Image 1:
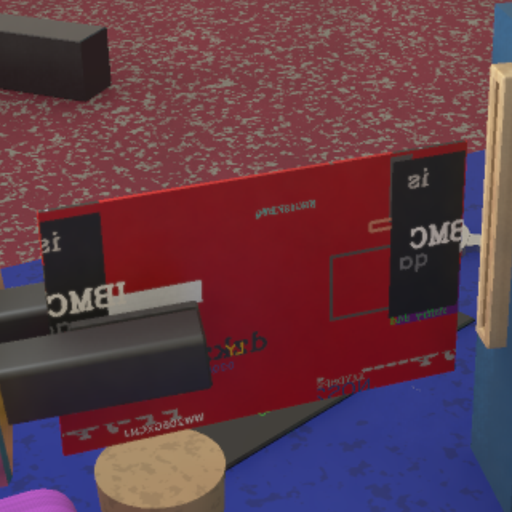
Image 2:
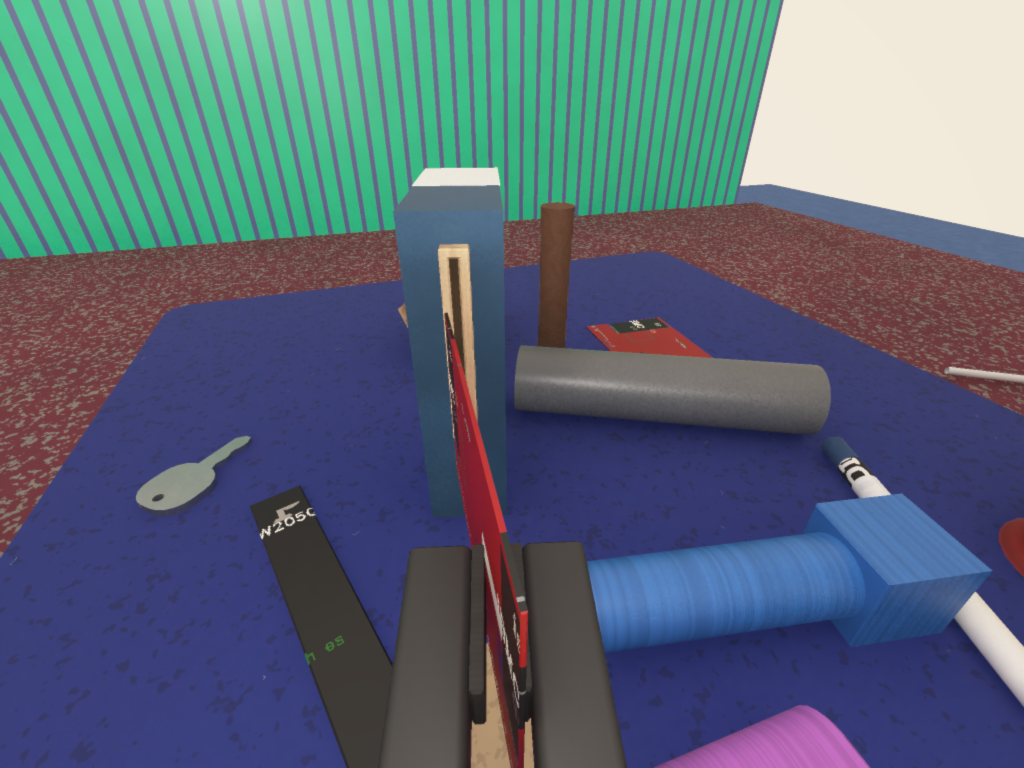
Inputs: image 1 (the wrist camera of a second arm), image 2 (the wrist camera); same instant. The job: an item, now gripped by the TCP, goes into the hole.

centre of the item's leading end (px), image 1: (460, 260)
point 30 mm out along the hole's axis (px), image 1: (343, 227)
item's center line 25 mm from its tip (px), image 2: (464, 453)
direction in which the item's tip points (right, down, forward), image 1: [0.95, -0.17, 0.27]
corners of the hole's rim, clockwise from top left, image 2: (448, 259), (459, 258), (469, 433), (461, 433)
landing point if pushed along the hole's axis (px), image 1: (481, 257)
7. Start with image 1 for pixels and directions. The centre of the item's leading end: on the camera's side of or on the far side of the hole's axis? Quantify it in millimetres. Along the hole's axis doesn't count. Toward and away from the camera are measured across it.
8 mm to the far side
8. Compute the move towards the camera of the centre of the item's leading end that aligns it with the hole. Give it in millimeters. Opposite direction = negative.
+8
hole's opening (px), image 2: (460, 355)
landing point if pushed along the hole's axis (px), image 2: (453, 390)
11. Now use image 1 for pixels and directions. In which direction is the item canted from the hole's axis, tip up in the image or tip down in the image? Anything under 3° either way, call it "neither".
up
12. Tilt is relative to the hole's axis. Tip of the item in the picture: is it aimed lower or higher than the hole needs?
higher
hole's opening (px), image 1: (488, 212)
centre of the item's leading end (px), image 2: (452, 399)
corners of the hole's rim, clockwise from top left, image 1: (493, 80), (498, 85), (483, 333), (479, 327)
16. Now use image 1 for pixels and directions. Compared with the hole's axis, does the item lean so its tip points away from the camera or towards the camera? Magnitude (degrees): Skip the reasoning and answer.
8.8° away
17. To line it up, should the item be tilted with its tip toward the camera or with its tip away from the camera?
Tilt it 8.8° with its tip toward the camera.
